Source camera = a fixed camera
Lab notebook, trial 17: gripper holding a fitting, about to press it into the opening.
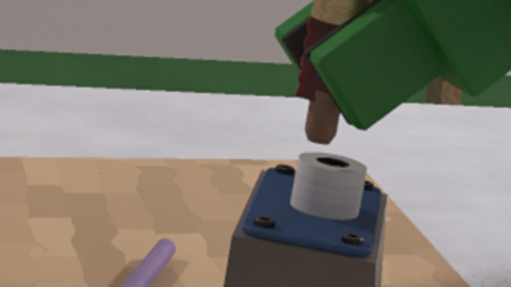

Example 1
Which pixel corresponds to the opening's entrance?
(332, 162)
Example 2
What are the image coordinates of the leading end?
(318, 141)
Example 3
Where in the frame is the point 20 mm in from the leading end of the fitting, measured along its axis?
(332, 67)
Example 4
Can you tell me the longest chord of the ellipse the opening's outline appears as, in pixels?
33
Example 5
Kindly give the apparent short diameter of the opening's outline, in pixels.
8
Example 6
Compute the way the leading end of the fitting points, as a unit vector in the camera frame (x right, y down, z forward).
[-0.18, 0.93, 0.33]
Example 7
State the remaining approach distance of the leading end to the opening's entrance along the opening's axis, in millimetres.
6 mm
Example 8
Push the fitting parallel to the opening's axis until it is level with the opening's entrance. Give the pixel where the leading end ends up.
(314, 163)
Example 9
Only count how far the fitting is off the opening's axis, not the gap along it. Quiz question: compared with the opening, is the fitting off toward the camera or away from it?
Toward it
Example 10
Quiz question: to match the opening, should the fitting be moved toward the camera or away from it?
Away from it
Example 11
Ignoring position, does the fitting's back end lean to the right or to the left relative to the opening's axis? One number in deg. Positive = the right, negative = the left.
0
